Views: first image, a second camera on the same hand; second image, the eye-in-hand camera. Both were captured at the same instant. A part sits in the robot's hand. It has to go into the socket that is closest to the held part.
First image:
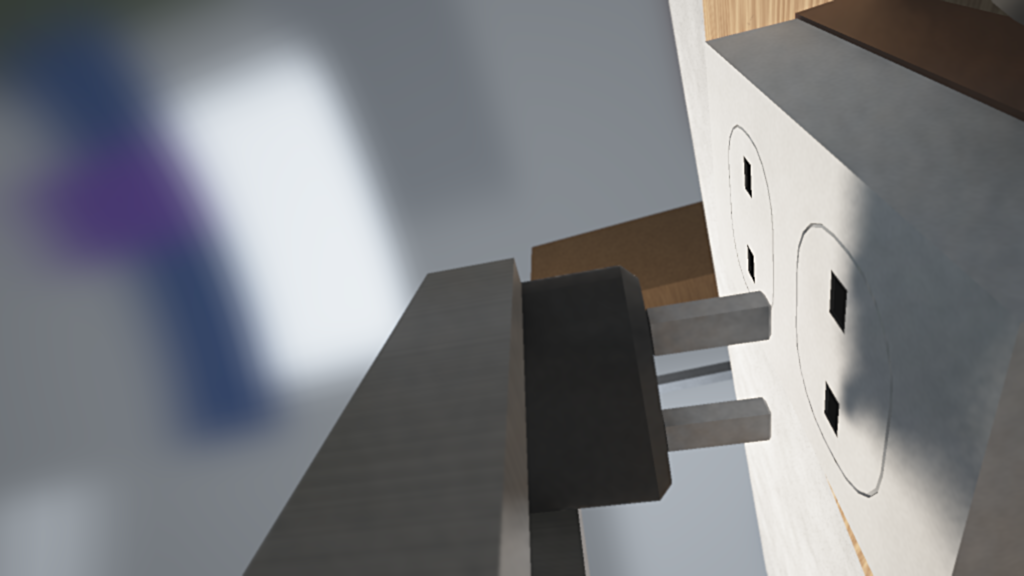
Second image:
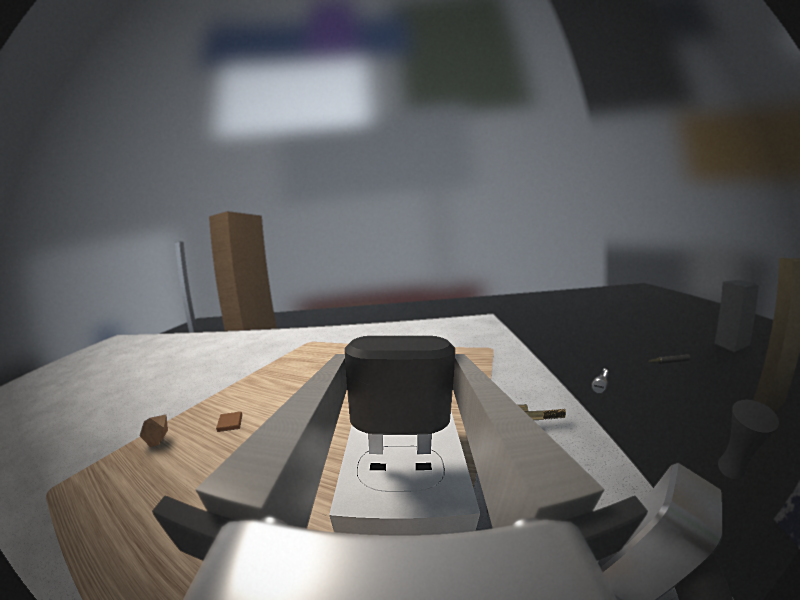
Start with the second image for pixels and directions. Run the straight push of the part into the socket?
Yes. It's lined up and straight, so slide it straight in.
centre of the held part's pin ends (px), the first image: (768, 369)
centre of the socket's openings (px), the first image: (834, 358)
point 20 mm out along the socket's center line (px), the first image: (701, 377)
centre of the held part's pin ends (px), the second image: (400, 452)
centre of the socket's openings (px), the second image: (400, 467)
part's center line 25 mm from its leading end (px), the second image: (400, 408)
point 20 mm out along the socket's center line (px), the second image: (400, 435)
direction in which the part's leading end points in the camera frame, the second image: [0.00, 0.98, 0.19]
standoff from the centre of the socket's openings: 9.7 mm
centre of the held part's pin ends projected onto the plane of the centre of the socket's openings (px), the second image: (400, 467)
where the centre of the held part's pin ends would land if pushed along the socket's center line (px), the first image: (834, 360)

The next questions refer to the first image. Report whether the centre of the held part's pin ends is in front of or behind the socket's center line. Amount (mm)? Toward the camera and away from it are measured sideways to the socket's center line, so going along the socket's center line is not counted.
0.2 mm behind
